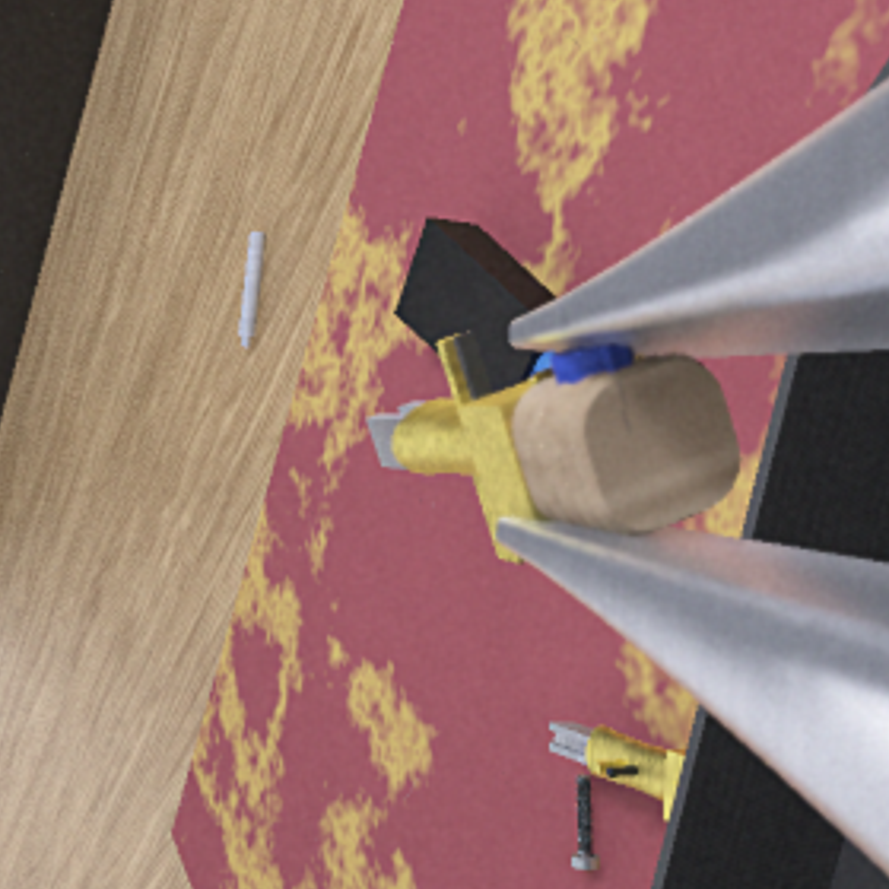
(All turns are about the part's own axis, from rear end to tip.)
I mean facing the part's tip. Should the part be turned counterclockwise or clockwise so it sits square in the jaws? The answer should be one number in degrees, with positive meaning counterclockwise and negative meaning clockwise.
22

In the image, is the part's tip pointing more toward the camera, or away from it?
away

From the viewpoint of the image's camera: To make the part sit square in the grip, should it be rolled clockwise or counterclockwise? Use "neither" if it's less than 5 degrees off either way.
clockwise
